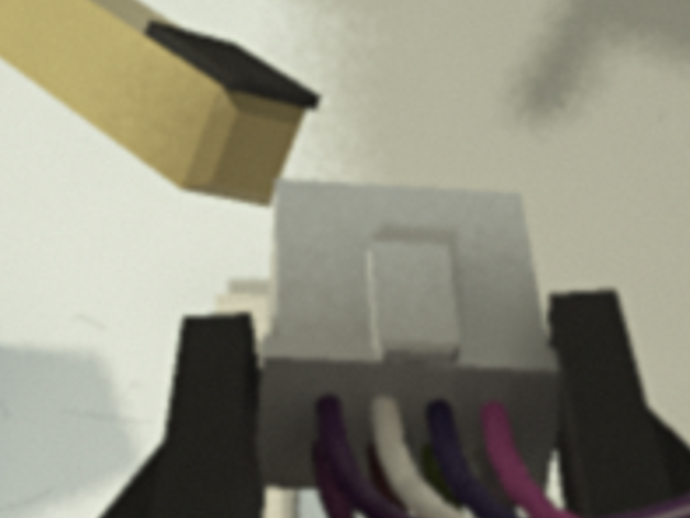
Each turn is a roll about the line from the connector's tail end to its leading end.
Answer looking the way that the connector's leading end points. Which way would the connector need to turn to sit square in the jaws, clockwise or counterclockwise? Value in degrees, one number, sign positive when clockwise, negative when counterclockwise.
-9

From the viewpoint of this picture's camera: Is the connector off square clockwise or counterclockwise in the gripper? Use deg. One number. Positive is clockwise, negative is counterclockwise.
9
